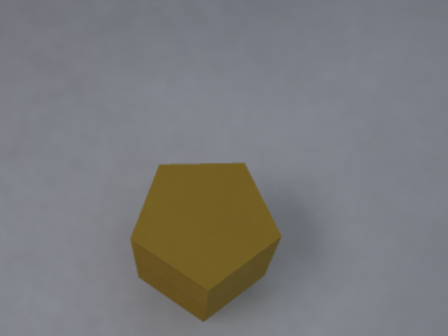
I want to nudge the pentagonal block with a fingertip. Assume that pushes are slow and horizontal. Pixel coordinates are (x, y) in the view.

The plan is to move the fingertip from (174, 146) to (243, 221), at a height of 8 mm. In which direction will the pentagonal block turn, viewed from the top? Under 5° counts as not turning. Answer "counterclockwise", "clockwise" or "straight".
clockwise
